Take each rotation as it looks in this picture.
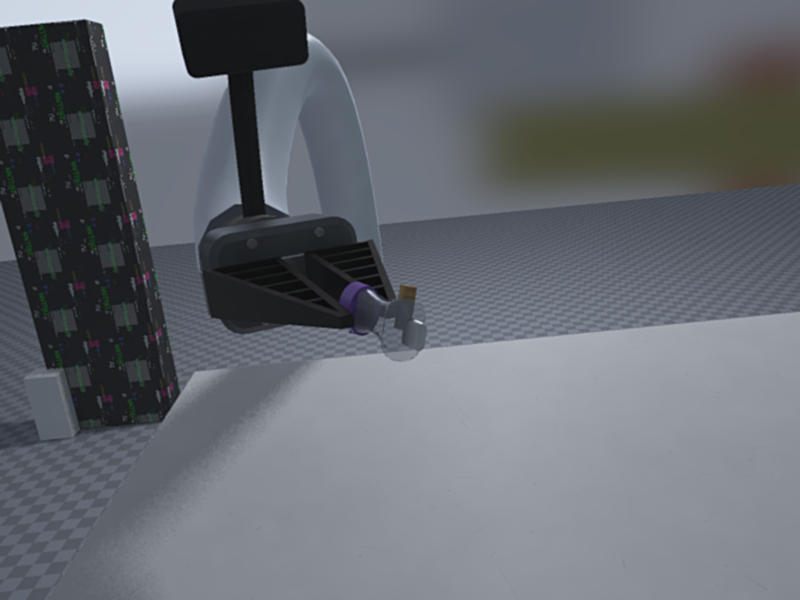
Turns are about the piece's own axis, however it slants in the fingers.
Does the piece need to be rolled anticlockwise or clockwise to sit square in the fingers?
anticlockwise
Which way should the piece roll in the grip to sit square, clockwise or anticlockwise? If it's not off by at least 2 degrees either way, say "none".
anticlockwise
